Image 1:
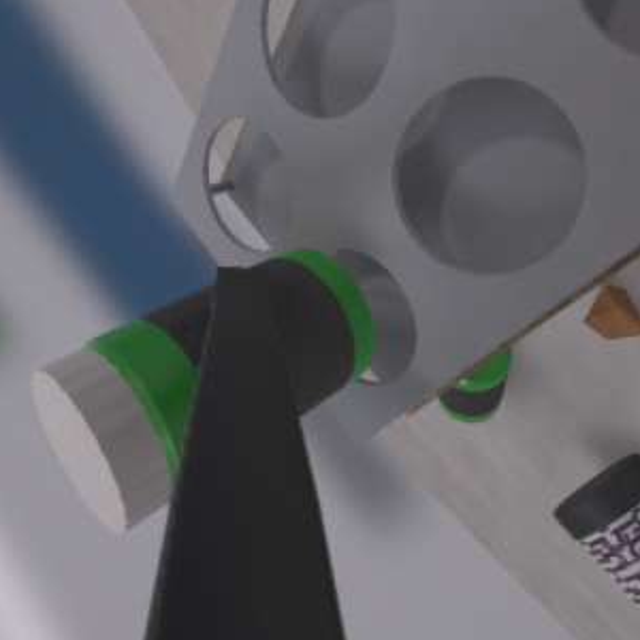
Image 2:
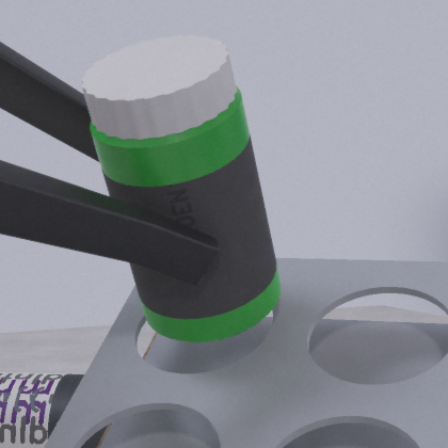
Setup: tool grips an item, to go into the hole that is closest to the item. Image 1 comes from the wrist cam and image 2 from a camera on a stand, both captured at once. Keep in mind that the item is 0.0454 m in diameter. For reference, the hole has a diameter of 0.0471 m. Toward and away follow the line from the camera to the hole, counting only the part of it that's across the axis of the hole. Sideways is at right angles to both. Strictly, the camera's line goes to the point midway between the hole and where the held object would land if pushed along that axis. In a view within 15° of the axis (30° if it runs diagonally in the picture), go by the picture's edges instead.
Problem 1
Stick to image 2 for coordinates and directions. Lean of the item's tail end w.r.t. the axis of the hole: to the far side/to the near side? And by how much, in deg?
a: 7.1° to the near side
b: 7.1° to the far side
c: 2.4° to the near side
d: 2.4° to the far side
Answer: d

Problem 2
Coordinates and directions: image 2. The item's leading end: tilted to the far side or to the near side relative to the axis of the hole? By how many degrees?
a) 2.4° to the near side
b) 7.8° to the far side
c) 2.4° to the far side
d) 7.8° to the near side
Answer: a

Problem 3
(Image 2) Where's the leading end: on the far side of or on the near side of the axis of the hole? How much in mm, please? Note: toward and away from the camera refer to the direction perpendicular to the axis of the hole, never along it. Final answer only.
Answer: near side, 3.2 mm

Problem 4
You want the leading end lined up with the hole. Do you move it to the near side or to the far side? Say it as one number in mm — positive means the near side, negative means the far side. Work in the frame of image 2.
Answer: -3.2

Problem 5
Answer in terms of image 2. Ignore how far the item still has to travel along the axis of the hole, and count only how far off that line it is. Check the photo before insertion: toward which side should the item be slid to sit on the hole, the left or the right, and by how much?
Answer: The left, 5.2 mm

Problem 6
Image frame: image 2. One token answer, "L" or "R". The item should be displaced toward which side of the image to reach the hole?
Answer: L
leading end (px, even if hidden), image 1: (319, 314)
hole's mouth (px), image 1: (352, 318)
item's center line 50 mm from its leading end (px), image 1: (194, 385)
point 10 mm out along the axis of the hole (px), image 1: (332, 329)
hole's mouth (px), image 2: (203, 325)
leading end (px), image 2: (214, 302)
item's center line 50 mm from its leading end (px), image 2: (181, 170)
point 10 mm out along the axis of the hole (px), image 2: (197, 302)
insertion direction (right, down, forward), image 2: [0.17, 0.81, 0.56]
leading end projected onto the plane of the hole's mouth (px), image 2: (220, 327)
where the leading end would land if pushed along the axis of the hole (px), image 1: (341, 303)

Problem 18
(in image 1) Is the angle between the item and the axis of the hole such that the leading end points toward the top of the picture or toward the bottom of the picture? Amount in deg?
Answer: up, 1.4°
